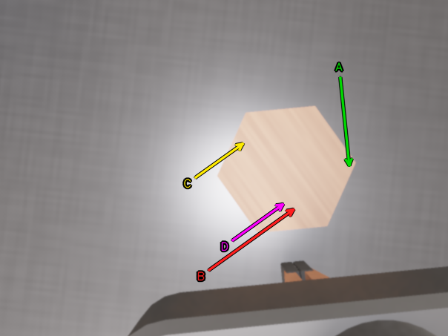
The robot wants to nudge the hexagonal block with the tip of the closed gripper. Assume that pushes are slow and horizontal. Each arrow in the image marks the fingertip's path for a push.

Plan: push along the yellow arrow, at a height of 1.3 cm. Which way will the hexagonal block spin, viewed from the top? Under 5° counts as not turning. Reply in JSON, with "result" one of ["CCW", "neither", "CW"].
{"result": "CW"}

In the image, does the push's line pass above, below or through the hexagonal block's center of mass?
Above it

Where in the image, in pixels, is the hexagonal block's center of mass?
[284, 169]

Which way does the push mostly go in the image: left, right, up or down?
right

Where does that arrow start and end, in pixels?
From [195, 177] to [242, 143]
